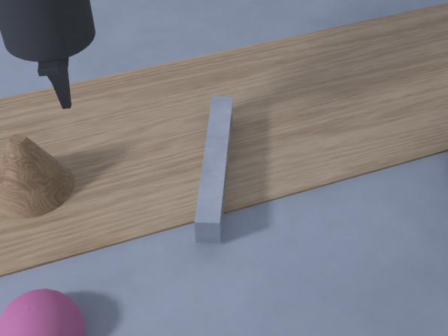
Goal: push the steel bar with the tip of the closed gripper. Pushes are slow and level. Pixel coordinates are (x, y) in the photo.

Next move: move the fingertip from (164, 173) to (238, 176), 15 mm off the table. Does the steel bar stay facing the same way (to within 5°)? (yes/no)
no

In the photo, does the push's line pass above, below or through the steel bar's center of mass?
Below it

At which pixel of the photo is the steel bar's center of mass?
(215, 163)
